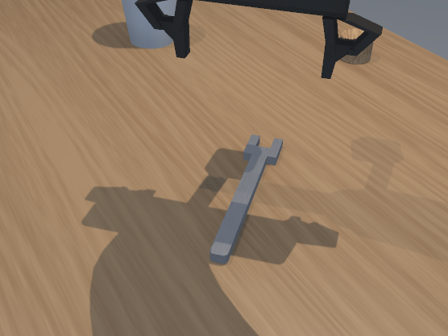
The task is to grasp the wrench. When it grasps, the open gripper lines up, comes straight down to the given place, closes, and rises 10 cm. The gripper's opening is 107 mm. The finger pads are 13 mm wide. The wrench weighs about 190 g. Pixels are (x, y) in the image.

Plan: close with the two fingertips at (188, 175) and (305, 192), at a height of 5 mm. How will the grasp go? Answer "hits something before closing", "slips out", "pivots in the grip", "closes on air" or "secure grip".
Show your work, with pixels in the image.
Way in: clear.
The fingers overlap it by 4 mm from their tips.
Width at the pads: 14 mm
Once gripped, the pads press on it head-on.
Weight: about 190 g
Center of mass: (247, 186), 3 mm horizontally from the middle of where it's gripped
The pads can hold that.
Answer: secure grip
